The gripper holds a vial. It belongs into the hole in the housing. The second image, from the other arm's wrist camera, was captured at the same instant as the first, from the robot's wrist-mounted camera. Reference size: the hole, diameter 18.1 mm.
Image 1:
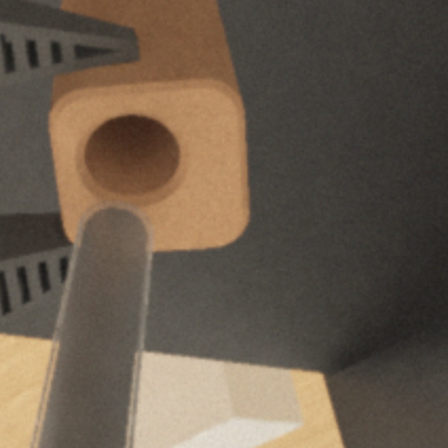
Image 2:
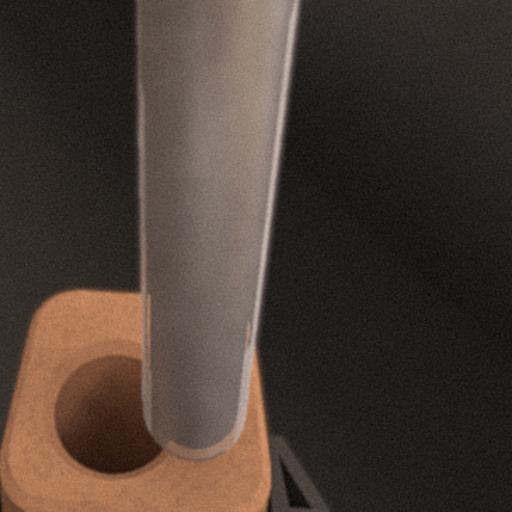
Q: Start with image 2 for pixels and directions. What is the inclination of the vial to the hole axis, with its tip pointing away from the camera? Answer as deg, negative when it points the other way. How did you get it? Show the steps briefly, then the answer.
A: If it were straight, the vial would be seen about 34° from end-on
It's seen about 29° from end-on
Its rear end leans 34 - 29 = 5° nearer to the camera, so its tip points further from the camera
Final answer: 5
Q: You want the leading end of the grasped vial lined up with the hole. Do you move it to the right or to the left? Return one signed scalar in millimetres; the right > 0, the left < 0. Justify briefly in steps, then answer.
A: Tip at (193,408), hole at (115,402)
Gap along the axis ≈ 5.7 mm
Pushed straight in, it lands at (190,435)
Its miss has a component of 77.6 px to the right
Scale that way ≈ 6.92 px/mm
Offset = 77.6 / 6.92 = 11.2 mm
Final answer: -11.2
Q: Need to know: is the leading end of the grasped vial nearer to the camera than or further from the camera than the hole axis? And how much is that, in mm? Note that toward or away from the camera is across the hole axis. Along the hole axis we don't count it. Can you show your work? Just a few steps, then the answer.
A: Image 2: tip at (193,408), hole at (115,402)
Image 1: tip at (116,229), hole at (132,160)
Let g be the gap along the axis, d the offset away from image 2's camera, and s the offset to the right in image 2
s ≈ 11.2 mm
In image 2 it looks -0.6 mm out along the axis: 0.56 g + 0.82 d - 0.07 s = -0.6
In image 1 it looks -3.5 mm across the axis (right is positive): 1.0 d + 0.02 s = -3.5
Solving: g = 5.8 mm, d = -3.7 mm
Final answer: 3.7 mm nearer
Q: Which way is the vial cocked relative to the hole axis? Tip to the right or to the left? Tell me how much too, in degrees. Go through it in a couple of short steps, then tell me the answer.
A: Tip at (193,408)
50 mm back along its center line: (209,126)
If it were straight, that would be at (227,99)
The difference has a component of 18.7 px to the left
At about 9.74 px/mm, that's 18.7 / 9.74 = 1.9 mm
Its rear end leans asin(1.9 / 50) = 2° that way, so its tip points to the right
Final answer: 2° right
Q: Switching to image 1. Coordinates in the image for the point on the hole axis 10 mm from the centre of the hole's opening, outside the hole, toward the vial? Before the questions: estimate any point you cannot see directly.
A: (133,191)
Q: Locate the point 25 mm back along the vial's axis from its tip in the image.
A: (102,318)
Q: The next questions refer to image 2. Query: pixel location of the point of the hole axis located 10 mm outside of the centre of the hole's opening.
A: (116,355)
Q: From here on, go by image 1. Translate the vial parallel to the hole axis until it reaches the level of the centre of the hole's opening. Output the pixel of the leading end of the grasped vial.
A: (116,211)
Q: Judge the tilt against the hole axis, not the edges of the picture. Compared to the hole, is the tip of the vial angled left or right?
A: Right.
